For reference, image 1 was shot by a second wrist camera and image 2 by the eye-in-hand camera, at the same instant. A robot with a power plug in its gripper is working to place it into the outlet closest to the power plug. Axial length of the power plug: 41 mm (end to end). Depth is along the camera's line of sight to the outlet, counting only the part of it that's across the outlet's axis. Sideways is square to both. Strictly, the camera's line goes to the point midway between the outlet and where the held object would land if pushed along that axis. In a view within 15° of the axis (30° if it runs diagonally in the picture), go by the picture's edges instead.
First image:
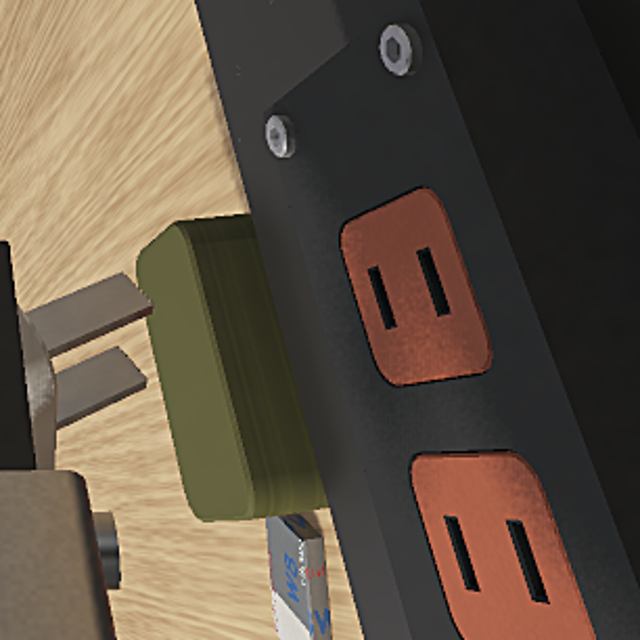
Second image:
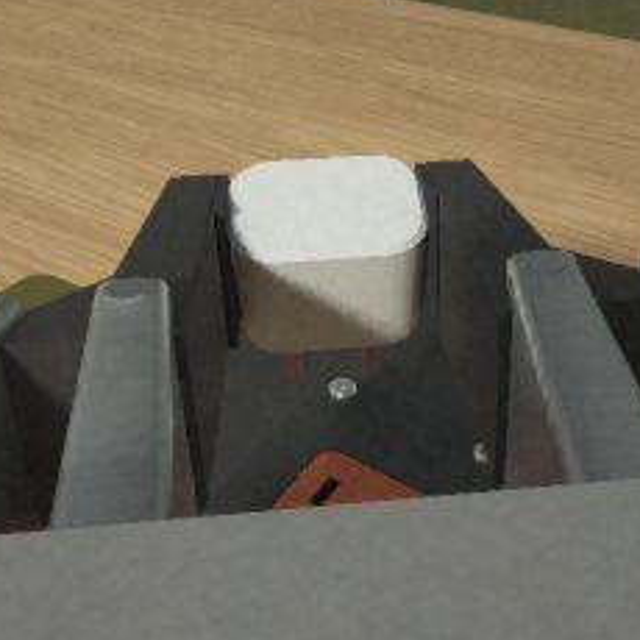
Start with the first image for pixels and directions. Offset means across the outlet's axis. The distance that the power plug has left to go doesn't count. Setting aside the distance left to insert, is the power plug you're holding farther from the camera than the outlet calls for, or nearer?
Farther

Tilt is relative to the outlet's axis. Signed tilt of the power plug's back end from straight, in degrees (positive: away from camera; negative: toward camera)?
-10.2°

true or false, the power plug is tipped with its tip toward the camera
false

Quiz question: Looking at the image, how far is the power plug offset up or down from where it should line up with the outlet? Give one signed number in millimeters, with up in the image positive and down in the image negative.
-1 mm

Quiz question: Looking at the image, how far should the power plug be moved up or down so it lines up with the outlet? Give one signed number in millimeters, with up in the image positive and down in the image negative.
+1 mm

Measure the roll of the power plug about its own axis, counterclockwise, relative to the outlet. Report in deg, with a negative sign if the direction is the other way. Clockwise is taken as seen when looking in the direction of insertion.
38.0
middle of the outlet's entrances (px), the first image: (406, 289)
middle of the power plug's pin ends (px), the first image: (136, 329)
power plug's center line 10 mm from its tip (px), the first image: (70, 358)
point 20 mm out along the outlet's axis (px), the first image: (260, 307)
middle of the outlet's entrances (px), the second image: (351, 505)
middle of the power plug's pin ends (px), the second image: (331, 361)
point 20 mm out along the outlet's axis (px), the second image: (353, 432)
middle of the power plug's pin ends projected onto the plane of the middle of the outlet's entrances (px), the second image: (331, 496)
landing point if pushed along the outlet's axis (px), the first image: (389, 297)

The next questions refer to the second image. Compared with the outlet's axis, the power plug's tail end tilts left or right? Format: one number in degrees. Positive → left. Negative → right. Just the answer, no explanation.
0.8

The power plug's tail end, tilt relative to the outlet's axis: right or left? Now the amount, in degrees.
0.8 degrees left
